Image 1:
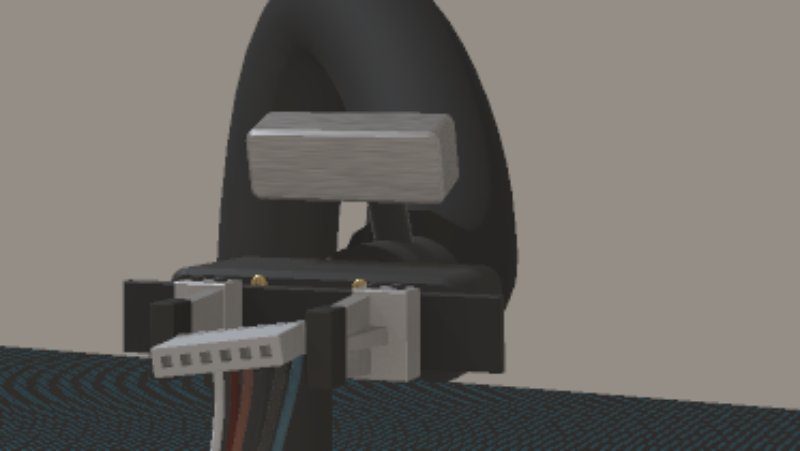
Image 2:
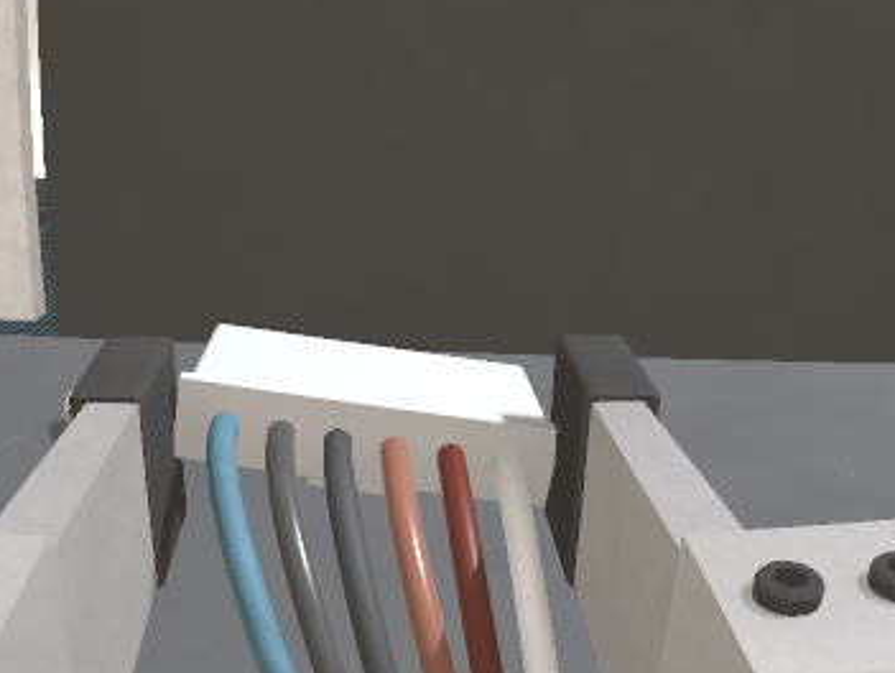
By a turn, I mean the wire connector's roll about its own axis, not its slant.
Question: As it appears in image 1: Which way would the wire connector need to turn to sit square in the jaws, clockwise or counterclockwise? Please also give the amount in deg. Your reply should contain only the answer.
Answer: Clockwise, 8 degrees
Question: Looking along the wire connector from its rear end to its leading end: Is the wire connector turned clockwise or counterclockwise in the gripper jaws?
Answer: Clockwise
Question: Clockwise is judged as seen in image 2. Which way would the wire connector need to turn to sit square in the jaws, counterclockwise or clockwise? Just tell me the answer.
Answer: Counterclockwise
